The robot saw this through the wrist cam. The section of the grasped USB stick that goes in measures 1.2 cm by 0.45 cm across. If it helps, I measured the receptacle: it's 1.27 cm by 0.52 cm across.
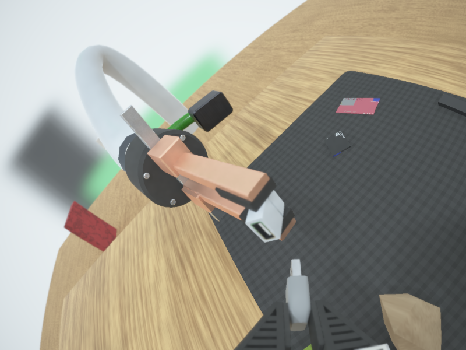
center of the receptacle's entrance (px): (263, 231)
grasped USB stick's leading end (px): (294, 265)
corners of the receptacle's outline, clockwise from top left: (251, 224), (260, 221), (274, 237), (265, 239)
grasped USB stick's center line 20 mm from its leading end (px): (297, 298)
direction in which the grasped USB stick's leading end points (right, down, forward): [0.08, -0.58, 0.81]
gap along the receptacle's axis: 1.6 mm
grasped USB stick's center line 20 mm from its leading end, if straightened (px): (291, 299)
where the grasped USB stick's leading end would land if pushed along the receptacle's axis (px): (295, 262)
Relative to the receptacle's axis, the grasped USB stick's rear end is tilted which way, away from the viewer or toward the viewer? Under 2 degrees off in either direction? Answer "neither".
toward
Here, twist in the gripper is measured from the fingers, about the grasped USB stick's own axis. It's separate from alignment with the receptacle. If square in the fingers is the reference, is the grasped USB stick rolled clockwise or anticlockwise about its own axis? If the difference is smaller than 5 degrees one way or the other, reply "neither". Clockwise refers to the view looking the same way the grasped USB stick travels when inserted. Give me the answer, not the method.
neither
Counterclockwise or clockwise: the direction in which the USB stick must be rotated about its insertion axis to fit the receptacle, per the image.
counterclockwise
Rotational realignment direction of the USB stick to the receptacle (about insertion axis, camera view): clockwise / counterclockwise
counterclockwise
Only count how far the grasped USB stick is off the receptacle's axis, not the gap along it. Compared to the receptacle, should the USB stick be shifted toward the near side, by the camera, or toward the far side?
Toward the near side, 26.1 mm.
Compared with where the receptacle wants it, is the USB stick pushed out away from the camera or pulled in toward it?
Pushed out
